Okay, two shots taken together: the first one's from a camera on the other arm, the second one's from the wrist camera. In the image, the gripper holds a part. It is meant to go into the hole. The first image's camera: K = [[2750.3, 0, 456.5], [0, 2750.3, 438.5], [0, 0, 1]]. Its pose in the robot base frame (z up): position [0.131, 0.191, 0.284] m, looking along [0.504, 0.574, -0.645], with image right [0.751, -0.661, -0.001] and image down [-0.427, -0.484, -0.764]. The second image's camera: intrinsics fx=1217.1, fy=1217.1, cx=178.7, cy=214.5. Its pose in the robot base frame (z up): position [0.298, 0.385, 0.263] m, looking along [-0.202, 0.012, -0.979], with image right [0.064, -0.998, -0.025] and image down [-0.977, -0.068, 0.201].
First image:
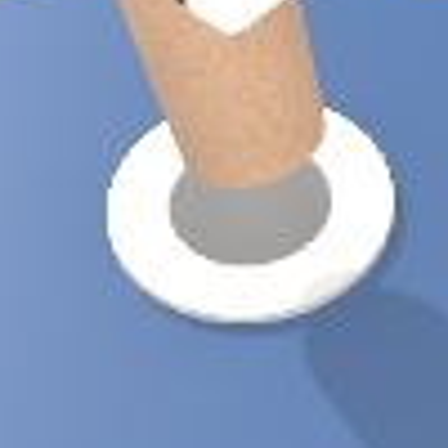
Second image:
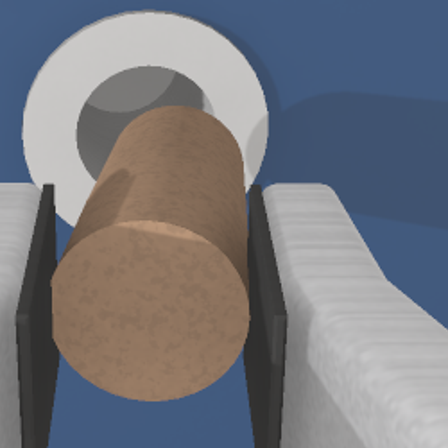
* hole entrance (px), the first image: [250, 202]
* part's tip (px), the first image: [253, 137]
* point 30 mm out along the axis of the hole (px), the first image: [223, 9]
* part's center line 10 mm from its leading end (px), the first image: [230, 63]
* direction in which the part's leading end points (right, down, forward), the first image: [0.18, 0.68, 0.72]
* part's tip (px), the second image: [177, 168]
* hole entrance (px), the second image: [147, 134]
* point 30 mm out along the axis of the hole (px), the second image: [179, 228]
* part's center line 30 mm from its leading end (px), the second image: [154, 282]
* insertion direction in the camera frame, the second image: [-0.14, -0.39, 0.91]
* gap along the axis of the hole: 12.4 mm
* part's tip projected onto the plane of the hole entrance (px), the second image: [164, 134]
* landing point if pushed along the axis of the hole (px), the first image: [263, 213]
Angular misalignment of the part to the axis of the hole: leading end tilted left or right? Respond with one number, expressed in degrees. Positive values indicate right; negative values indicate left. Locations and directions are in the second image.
11
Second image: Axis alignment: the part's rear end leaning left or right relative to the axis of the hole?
left
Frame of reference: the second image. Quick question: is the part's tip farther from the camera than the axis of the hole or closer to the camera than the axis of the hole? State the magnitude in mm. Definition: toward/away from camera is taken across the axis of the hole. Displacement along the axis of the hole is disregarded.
farther, 0.8 mm
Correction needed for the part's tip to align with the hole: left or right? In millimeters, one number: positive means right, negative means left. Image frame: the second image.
-2.0
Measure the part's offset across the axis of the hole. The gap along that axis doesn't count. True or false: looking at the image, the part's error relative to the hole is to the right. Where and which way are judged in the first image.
True
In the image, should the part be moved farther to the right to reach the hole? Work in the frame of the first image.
No
